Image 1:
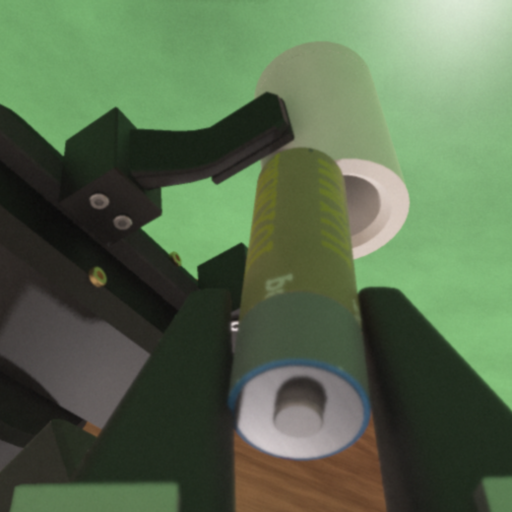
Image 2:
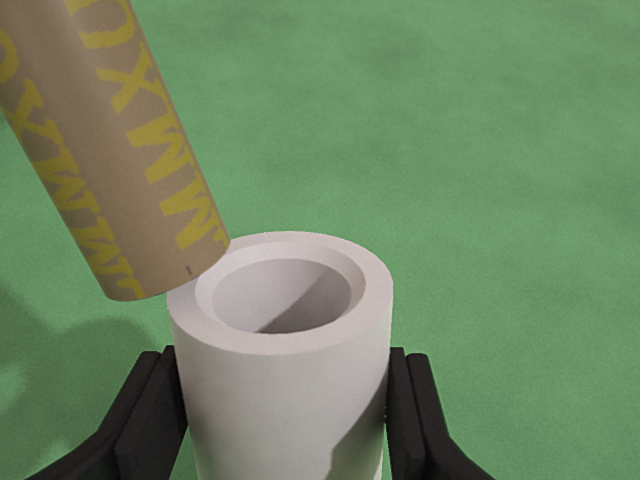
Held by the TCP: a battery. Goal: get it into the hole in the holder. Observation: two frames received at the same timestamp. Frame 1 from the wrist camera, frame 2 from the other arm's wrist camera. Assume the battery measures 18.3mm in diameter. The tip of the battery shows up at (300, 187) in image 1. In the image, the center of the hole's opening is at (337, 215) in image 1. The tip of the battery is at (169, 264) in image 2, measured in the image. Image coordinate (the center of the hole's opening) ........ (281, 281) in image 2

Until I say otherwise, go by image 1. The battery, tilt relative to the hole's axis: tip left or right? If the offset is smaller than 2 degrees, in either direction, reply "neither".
Right
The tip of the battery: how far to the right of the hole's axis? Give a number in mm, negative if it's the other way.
-6.7
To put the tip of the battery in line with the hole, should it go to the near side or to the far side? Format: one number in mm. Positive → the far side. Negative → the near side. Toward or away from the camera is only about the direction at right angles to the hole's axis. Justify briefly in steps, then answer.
Image 1: tip at (300, 187), hole at (337, 215)
Image 2: tip at (169, 264), hole at (281, 281)
Let g be the gap along the axis, d the offset away from image 1's camera, and s the offset to the right in image 1
s ≈ -6.7 mm
In image 1 it looks -7.2 mm out along the axis: 0.71 g + 0.71 d + 0.02 s = -7.2
In image 2 it looks 3.2 mm out along the axis: 0.85 g - 0.23 d + 0.48 s = 3.2
Solving: g = 3.8 mm, d = -13.8 mm
Answer: 13.8
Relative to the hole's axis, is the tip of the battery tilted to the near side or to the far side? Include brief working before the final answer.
Tip at (300, 187)
50 mm back along its center line: (298, 340)
If it were straight, that would be at (333, 396)
The difference has a component of 49.3 px to the near side
At about 3.53 px/mm, that's 49.3 / 3.53 = 14.0 mm
Its back end leans asin(14.0 / 50) = 16° that way, so its tip points to the far side
Answer: Far side
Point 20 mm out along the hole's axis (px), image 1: (350, 282)
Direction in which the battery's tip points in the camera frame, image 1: [0.10, -0.58, 0.81]
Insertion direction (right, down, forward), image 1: [-0.03, -0.77, 0.63]
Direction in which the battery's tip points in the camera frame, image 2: [0.29, 0.86, 0.41]
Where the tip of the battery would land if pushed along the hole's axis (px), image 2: (173, 287)
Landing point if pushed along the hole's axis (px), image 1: (298, 175)
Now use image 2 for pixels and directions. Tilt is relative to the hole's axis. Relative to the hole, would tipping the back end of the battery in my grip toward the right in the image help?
Yes
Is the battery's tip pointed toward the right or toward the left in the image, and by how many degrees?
Toward the right, 16°
